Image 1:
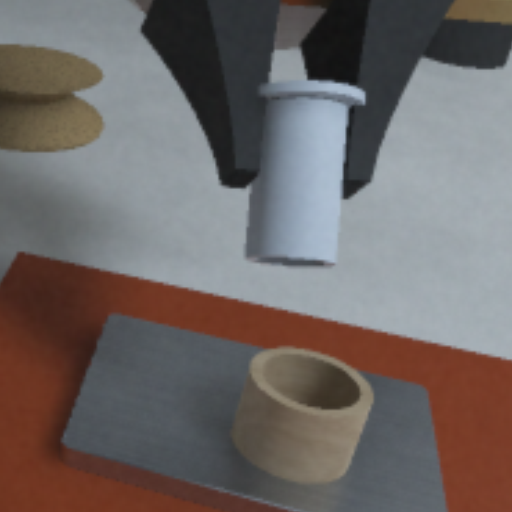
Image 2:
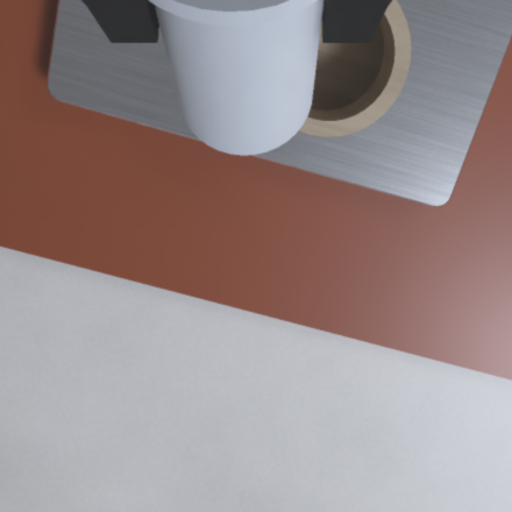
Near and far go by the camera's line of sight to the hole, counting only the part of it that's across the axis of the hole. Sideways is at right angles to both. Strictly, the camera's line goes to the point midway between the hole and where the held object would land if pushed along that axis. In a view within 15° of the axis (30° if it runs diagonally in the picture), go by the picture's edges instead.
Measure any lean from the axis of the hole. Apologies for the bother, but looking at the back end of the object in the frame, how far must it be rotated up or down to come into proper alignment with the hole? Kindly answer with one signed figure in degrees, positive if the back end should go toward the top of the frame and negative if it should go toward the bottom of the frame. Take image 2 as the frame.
-34.1°
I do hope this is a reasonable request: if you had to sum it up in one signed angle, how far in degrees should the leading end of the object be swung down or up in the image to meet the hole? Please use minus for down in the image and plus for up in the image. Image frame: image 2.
+34.1°
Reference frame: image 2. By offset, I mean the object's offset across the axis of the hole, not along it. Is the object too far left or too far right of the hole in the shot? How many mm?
Left, 13 mm
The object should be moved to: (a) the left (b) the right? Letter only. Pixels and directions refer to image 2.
b
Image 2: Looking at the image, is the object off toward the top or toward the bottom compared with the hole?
It's off toward the bottom of the image.
